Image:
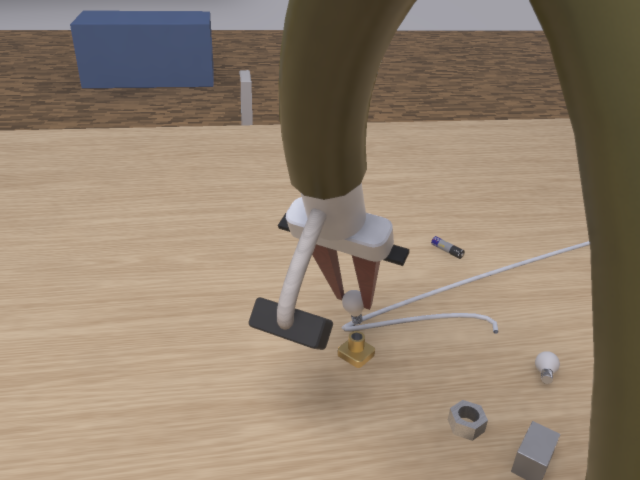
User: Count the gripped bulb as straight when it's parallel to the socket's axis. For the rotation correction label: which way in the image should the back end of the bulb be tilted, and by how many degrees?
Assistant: Right, 11.6°

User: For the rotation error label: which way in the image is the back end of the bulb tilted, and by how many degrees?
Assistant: Left, 11.6°

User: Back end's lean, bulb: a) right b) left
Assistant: b

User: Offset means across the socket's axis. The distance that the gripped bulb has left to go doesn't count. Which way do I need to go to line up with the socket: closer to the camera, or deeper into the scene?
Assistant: Deeper into the scene.
